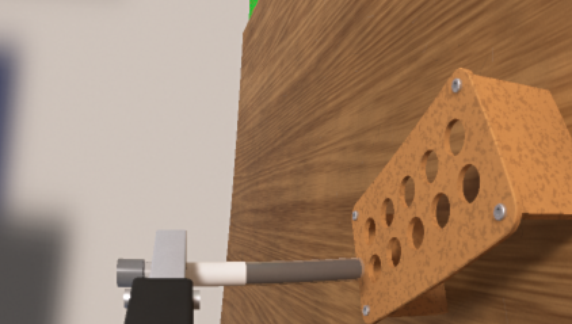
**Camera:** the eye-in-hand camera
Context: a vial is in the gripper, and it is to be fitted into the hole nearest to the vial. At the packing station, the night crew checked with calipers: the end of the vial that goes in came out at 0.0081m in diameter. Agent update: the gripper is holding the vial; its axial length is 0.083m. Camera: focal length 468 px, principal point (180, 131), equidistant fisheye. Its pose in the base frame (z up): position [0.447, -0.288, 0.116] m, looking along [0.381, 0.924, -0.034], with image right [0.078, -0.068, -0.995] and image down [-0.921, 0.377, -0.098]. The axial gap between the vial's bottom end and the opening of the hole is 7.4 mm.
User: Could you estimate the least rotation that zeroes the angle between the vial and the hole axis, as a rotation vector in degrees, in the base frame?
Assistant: [5, 4, 0]
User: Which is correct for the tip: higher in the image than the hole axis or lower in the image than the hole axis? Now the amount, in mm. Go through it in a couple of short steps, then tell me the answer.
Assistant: Tip at (360, 268), hole at (374, 268)
Gap along the axis ≈ 7.4 mm
Pushed straight in, it lands at (379, 269)
Its miss has a component of 0.4 px toward the bottom of the picture
Scale that way ≈ 2.79 px/mm
Offset = 0.4 / 2.79 = 0.1 mm
Answer: lower, 0.1 mm
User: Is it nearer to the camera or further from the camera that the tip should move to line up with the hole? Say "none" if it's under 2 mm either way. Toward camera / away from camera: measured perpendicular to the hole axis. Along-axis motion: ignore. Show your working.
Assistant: Tip at (360, 268), hole at (374, 268)
Gap along the axis ≈ 7.4 mm
Pushed straight in, it lands at (379, 269)
Its miss has a component of 4.8 px nearer to the camera
Scale that way ≈ 1.25 px/mm
Offset = 4.8 / 1.25 = 3.8 mm
Answer: further
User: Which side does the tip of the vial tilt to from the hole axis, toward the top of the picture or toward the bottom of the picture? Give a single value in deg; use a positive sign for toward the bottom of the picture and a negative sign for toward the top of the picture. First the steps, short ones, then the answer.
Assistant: Tip at (360, 268)
50 mm back along its center line: (217, 274)
If it were straight, that would be at (219, 262)
The difference has a component of 11.5 px toward the bottom of the picture
At about 3.02 px/mm, that's 11.5 / 3.02 = 3.8 mm
Its tail end leans asin(3.8 / 50) = 4° that way, so its tip points toward the top of the picture
Answer: -4
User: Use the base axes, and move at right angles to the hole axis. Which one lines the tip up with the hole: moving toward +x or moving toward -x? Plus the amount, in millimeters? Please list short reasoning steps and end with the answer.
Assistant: Move toward the bottom of the picture ≈ -0.1 mm, along [-0.99, 0.12, 0.00]
Move further from the camera ≈ 3.9 mm, along [0.12, 0.99, 0.00]
x: -0.1 × -0.99 + 3.9 × 0.12 = 0.6 mm
Answer: +x, 0.6 mm
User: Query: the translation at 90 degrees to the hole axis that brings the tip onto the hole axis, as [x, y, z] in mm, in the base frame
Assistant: [0.6, 3.8, 0.0]
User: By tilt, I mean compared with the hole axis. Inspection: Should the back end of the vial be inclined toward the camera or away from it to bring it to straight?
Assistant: The back end should be inclined 4° toward the camera.
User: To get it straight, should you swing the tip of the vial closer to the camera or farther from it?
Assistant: farther
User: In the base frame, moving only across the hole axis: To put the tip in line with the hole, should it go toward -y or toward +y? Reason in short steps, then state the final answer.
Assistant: Move toward the bottom of the picture ≈ -0.1 mm, along [-0.99, 0.12, 0.00]
Move further from the camera ≈ 3.9 mm, along [0.12, 0.99, 0.00]
y: -0.1 × 0.12 + 3.9 × 0.99 = 3.8 mm
Answer: +y
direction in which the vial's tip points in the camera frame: [1.00, 0.00, -0.02]
